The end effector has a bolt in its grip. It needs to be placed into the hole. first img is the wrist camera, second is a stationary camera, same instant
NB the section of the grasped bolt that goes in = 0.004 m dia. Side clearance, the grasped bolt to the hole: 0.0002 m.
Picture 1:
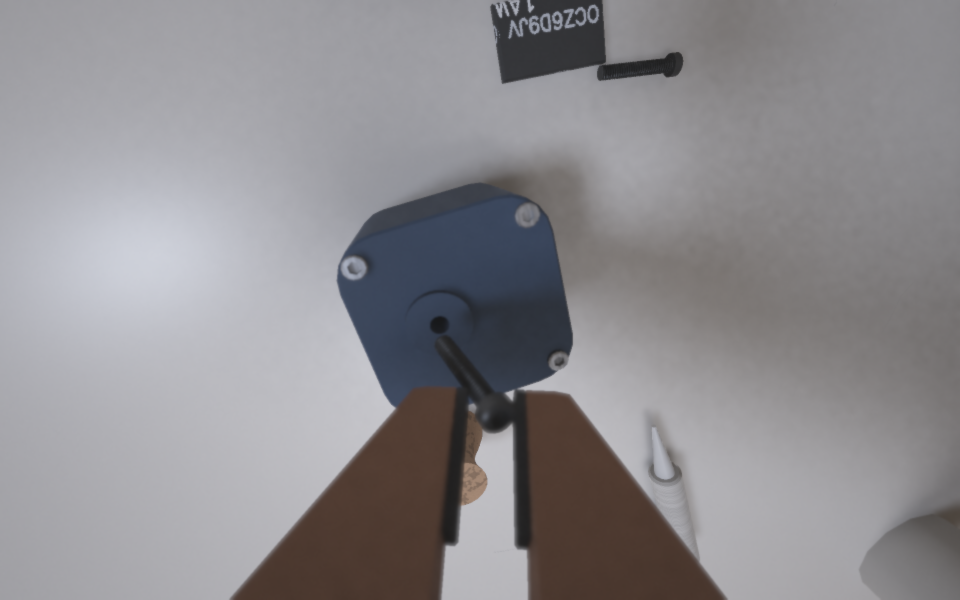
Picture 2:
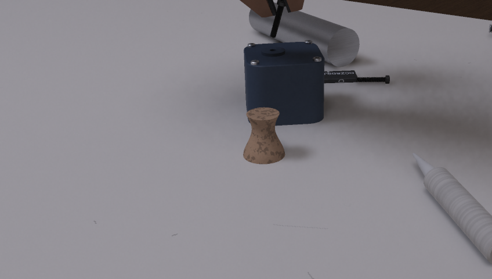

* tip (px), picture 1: [442, 343]
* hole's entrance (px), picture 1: [439, 325]
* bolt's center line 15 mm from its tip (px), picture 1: [474, 384]
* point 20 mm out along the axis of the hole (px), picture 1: [447, 371]
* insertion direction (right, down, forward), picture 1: [-0.17, -0.35, 0.92]
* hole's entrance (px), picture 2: [273, 50]
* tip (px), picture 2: [272, 36]
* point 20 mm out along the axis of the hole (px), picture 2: [272, 19]
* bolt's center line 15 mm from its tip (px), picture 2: [278, 14]
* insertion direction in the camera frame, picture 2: [0.04, 0.90, 0.42]
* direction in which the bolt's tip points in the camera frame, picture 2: [-0.23, 0.81, 0.54]
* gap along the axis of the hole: 9 mm
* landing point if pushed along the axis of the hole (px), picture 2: [273, 50]
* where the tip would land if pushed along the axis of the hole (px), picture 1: [439, 325]
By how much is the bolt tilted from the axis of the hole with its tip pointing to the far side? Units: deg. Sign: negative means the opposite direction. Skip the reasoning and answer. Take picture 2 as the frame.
+8
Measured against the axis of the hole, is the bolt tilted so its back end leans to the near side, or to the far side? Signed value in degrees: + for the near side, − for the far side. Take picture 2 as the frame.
+8
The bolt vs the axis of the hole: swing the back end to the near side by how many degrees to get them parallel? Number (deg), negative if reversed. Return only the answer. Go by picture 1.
+7
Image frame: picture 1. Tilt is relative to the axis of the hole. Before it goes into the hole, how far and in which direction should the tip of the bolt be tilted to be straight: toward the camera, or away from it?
7° away from the camera
